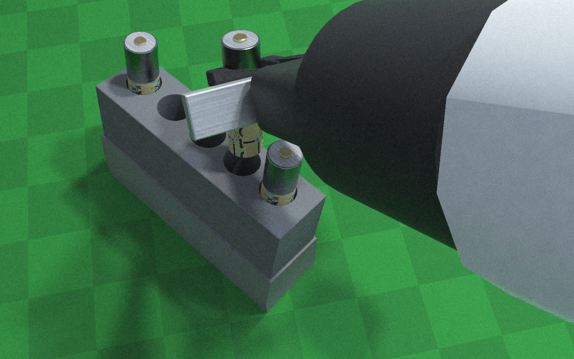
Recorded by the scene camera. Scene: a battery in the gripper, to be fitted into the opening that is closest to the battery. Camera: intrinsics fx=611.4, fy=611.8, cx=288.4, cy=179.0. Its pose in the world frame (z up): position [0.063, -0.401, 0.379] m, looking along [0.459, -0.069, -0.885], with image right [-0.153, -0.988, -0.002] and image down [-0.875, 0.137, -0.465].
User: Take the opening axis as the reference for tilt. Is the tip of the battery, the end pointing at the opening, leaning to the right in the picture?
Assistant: Yes
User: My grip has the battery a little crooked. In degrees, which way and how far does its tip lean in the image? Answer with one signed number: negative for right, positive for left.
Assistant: -7°
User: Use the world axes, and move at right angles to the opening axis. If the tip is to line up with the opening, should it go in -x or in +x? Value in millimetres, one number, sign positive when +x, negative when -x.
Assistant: -1.3
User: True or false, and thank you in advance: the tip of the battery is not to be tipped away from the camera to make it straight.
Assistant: False
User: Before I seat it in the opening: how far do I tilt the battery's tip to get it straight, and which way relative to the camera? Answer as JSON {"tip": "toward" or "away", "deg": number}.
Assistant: {"tip": "away", "deg": 11}
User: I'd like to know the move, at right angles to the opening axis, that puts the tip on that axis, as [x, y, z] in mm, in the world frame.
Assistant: [-1.3, 1.6, 0.4]
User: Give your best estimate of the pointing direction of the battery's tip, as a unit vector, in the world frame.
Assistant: [-0.33, 0.06, -0.94]
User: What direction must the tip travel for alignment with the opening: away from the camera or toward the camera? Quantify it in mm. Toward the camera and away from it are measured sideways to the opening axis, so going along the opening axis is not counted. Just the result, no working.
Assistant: 1.6 mm toward
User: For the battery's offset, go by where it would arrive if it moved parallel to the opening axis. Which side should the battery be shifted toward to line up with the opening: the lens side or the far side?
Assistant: the lens side
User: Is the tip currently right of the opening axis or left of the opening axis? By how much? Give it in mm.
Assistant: 1.3 mm right
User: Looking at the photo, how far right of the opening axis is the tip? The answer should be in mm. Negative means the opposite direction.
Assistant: 1.3
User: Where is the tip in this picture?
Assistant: [246, 147]
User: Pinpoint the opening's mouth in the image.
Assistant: [242, 160]
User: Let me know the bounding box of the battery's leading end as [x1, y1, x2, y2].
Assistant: [229, 136, 263, 158]
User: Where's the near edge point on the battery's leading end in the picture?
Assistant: [244, 158]
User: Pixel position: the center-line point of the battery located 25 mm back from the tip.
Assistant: [244, 109]
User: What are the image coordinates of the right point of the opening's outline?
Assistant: [260, 162]
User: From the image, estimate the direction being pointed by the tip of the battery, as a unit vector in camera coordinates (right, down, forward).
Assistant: [-0.01, 0.74, 0.68]
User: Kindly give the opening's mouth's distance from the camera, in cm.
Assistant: 33.6 cm
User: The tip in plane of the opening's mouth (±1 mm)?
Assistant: No
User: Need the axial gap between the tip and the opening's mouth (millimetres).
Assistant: 10.3
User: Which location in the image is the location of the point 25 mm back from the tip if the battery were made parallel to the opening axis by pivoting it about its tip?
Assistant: [249, 115]
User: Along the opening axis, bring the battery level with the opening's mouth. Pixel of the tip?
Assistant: [244, 158]
